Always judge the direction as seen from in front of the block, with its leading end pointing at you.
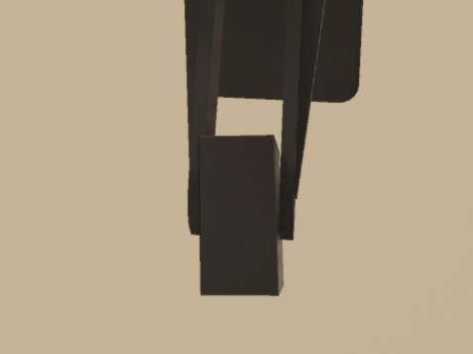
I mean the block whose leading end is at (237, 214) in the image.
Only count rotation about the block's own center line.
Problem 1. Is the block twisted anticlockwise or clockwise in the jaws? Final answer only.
Anticlockwise
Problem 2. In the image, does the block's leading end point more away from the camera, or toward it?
Toward
